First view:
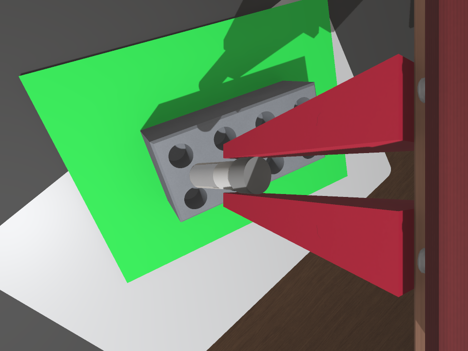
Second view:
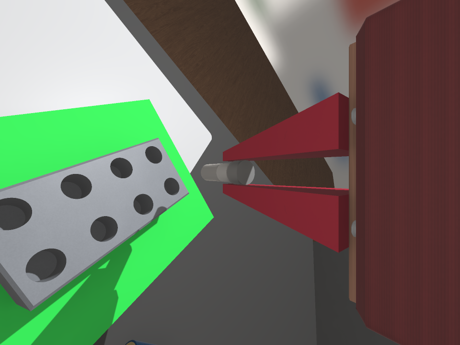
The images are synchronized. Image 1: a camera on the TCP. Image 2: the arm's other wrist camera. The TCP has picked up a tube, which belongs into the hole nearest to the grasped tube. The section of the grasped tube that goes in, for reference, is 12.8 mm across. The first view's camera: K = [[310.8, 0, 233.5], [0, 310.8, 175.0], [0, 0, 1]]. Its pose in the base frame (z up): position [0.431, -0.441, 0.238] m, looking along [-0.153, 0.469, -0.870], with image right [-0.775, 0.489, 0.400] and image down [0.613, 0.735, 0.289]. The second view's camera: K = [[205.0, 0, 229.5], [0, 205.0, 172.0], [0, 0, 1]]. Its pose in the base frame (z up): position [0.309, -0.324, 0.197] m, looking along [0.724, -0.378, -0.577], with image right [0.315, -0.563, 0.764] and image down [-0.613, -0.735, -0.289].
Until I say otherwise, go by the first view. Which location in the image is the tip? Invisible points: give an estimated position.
(199, 175)
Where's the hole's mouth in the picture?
(181, 156)
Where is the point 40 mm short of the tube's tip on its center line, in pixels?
(251, 175)
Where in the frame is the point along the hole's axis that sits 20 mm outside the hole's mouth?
(189, 164)
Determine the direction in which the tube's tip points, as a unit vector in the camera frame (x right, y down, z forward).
[-0.63, 0.00, 0.78]
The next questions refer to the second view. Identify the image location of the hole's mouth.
(171, 186)
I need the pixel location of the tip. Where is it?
(207, 172)
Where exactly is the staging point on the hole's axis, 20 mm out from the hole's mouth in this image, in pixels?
(186, 180)
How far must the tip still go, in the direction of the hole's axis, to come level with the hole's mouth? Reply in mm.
43.5 mm
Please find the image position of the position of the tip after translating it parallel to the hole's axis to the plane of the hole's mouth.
(173, 186)
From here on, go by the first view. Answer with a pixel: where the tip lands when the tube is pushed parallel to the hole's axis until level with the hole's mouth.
(178, 155)
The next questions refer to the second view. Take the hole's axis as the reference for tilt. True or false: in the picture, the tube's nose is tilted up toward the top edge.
True
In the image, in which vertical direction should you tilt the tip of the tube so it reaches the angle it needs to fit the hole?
Down
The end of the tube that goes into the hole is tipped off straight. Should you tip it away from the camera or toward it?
toward
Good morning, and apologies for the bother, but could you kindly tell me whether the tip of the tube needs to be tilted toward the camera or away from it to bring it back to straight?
Toward
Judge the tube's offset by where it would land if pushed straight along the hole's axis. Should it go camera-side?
Yes.
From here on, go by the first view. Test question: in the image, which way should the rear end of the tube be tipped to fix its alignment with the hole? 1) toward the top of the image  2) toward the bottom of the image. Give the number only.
2
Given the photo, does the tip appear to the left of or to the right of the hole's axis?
left
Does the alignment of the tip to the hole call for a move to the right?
yes
